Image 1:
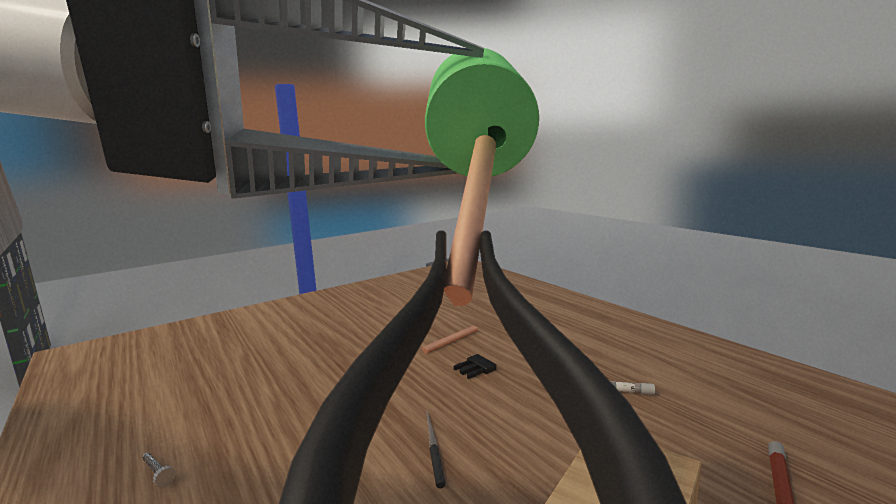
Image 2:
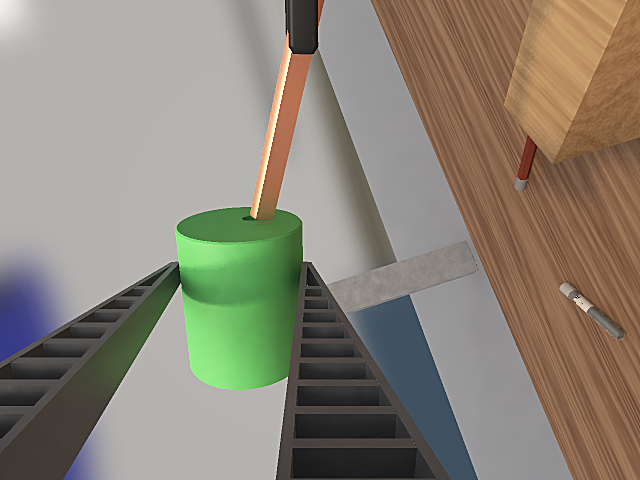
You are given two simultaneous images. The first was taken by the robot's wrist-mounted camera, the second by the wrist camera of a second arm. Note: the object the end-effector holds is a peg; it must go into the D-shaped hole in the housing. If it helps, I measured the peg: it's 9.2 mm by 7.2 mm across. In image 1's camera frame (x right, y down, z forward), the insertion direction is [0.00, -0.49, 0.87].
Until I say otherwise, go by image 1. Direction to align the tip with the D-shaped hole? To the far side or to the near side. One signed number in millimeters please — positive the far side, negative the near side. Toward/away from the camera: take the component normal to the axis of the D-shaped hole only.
-1
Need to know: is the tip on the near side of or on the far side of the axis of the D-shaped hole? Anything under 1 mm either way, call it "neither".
Far side
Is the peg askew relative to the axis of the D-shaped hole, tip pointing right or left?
Right
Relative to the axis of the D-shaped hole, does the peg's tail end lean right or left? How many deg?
Left, 13°
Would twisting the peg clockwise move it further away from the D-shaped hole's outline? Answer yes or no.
No
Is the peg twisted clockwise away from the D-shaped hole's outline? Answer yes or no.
No
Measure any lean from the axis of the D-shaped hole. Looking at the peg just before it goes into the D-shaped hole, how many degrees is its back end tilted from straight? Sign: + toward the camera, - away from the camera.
-10°
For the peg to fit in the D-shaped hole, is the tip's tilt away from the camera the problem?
No
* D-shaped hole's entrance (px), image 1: [494, 137]
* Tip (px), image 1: [485, 144]
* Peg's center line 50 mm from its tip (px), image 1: [470, 219]
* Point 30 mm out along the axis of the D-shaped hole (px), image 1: [501, 159]
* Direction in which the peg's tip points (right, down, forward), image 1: [0.16, -0.67, 0.72]
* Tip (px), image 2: [261, 216]
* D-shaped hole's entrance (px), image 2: [255, 218]
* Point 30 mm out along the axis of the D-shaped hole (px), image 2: [251, 140]
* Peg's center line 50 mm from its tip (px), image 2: [290, 83]
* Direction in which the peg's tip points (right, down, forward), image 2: [-0.25, 0.87, 0.43]
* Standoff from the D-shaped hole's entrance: 2 mm
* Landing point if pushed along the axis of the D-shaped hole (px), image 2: [262, 220]
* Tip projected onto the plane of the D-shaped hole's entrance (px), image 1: [484, 143]
